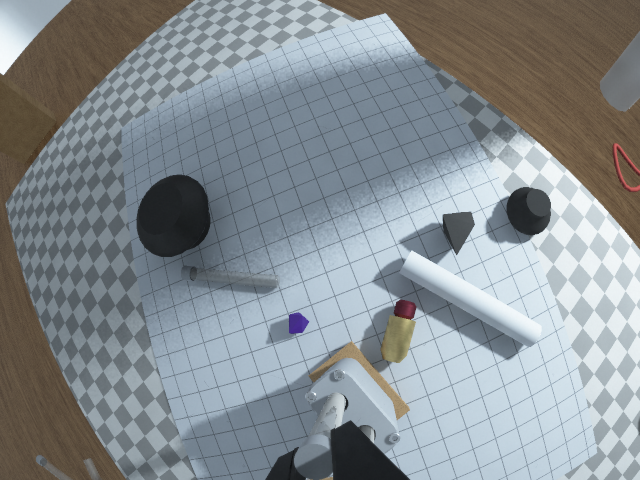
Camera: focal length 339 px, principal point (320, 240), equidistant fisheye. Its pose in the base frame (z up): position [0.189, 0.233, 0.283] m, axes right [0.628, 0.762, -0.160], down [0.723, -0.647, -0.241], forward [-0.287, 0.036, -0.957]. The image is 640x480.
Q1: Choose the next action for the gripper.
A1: Swing the grasped object's tail end 2° left, pivoting on its tip. Move the grasped object 1.7 mm down in the image. Then slide it straight in.

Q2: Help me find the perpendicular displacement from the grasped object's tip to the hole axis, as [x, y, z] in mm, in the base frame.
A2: [1.5, -0.8, 0.0]

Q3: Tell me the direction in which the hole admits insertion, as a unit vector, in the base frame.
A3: [0.00, 0.00, -1.00]

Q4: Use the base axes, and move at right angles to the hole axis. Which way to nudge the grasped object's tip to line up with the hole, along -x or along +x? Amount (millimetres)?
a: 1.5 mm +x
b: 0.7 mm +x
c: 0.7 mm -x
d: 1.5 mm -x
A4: a

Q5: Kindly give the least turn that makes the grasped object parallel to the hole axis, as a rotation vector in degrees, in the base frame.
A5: [2, -1, 0]

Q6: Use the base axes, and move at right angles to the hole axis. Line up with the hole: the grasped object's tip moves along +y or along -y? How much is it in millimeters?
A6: -y, 0.8 mm
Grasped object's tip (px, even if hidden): (336, 401)
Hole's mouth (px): (337, 403)
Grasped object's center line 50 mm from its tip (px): (327, 425)
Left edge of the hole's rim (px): (326, 403)
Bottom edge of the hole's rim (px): (337, 413)
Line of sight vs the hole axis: 15°
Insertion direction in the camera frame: [0.16, 0.24, 0.96]
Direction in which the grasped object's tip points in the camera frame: [0.12, 0.25, 0.96]

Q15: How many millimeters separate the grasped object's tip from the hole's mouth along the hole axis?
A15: Can't tell exactly when looking along the axis: probably 0 to 18 mm. A look from the side would help.
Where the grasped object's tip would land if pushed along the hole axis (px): (336, 400)
